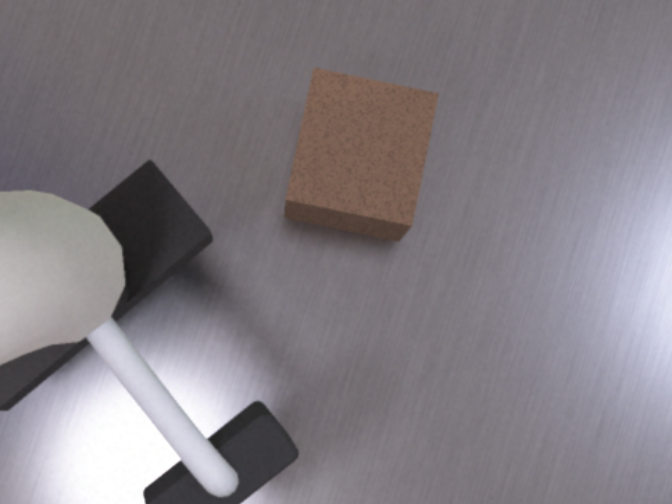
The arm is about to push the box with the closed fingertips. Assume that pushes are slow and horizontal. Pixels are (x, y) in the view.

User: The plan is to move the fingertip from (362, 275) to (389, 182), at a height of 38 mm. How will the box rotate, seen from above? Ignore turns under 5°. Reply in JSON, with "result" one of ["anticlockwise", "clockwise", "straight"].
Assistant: {"result": "anticlockwise"}
